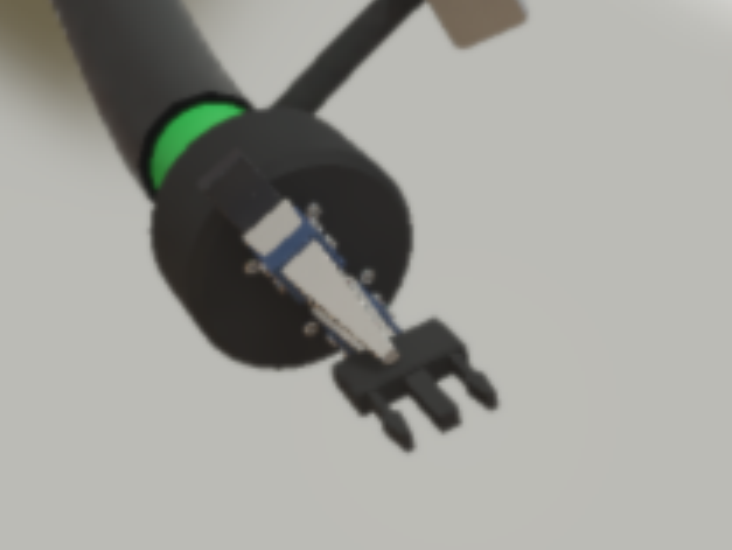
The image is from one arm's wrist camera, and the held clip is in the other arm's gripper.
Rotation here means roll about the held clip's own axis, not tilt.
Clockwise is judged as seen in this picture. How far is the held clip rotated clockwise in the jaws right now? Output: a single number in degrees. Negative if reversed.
21
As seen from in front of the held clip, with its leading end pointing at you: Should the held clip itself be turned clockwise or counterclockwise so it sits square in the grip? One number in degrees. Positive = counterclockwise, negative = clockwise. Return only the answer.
21
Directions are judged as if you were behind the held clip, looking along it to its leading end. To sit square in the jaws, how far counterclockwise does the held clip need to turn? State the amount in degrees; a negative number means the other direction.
-21
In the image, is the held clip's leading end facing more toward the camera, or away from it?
Toward
